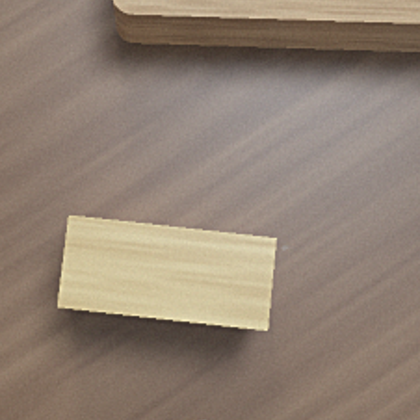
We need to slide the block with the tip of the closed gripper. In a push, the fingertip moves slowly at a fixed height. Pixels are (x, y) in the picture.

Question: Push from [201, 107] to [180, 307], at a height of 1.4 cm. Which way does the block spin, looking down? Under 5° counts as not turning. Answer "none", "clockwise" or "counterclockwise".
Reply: clockwise
